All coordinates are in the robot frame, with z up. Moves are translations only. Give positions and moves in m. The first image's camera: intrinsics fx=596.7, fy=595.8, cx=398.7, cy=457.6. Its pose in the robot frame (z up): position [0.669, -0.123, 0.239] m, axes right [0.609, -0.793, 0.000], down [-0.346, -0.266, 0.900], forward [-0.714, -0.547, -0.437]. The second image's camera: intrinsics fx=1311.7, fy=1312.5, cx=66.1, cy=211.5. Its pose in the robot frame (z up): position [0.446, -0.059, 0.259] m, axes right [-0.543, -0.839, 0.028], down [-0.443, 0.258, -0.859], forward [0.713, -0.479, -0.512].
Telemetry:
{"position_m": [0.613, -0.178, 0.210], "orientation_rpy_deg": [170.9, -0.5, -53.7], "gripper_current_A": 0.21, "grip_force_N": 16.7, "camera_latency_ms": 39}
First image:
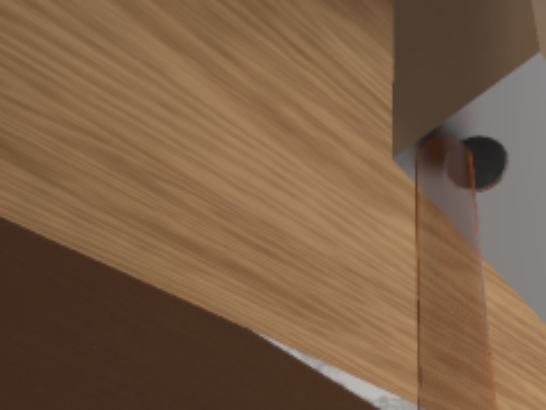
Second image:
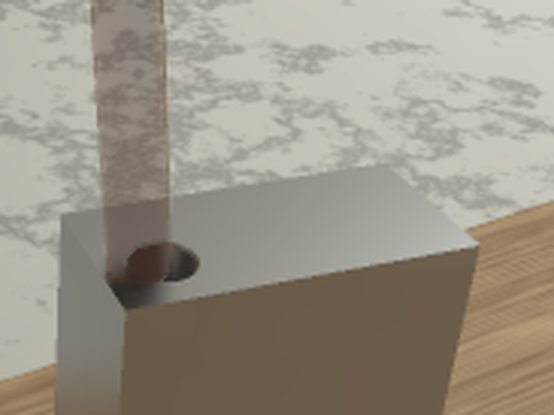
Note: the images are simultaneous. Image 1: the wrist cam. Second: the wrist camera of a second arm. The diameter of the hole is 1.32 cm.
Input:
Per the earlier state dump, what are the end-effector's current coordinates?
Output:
[0.613, -0.178, 0.210]
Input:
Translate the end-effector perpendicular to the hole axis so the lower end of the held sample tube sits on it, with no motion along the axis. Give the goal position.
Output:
[0.615, -0.185, 0.210]
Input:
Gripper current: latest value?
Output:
0.21 A
